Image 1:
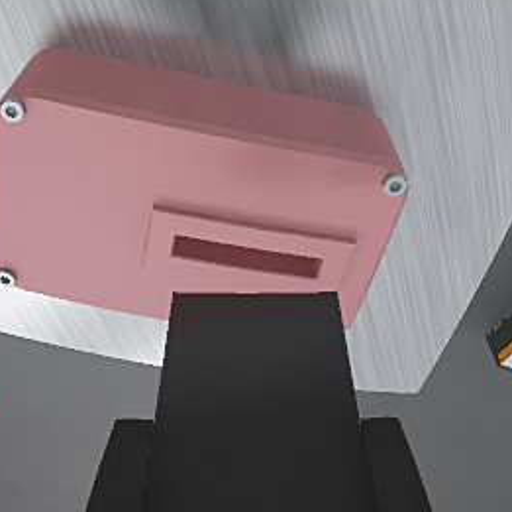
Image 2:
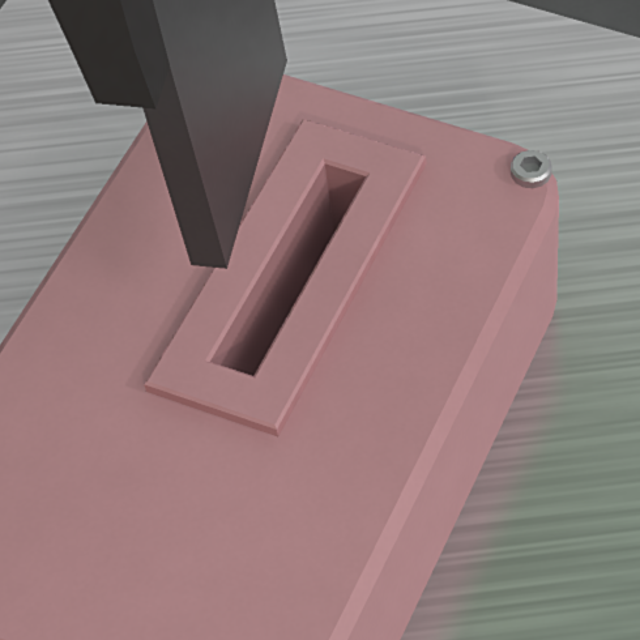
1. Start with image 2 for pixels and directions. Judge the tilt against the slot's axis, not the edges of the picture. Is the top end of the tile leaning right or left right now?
Left
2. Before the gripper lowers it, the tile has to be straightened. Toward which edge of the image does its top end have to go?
Right
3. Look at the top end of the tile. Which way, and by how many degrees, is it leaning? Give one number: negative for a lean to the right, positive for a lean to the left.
+2.3°
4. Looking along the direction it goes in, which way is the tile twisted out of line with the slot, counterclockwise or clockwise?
It's twisted 12.8° counterclockwise out of line.
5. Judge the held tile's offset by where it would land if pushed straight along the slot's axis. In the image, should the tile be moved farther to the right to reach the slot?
Yes
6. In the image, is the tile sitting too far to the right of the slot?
No
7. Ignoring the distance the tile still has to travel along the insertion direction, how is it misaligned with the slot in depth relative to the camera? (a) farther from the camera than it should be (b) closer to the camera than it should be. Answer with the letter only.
a
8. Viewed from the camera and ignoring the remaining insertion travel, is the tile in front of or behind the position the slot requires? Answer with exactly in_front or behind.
behind
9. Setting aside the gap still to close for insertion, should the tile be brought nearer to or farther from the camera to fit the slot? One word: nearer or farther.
nearer
